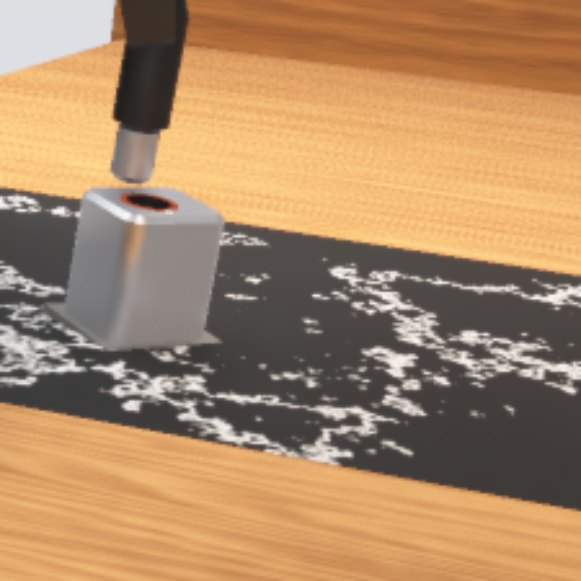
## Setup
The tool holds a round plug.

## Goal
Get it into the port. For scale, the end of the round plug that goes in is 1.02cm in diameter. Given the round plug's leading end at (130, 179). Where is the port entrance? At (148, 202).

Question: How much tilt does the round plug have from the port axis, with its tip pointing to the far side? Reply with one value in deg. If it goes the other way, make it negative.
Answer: -1
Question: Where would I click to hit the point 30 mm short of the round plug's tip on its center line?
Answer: (152, 55)
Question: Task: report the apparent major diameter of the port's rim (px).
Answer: 46 px
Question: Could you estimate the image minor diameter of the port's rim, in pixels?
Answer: 12 px
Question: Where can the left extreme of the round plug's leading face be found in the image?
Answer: (115, 177)
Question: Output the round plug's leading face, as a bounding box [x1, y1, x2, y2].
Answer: [115, 175, 144, 184]
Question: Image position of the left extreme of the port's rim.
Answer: (126, 198)
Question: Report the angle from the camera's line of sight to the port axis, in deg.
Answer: 75 degrees
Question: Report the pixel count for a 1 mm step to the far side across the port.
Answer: 1.1
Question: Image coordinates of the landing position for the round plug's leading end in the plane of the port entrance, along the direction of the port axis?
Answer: (128, 187)
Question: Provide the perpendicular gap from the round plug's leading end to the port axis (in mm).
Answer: 11.8 mm
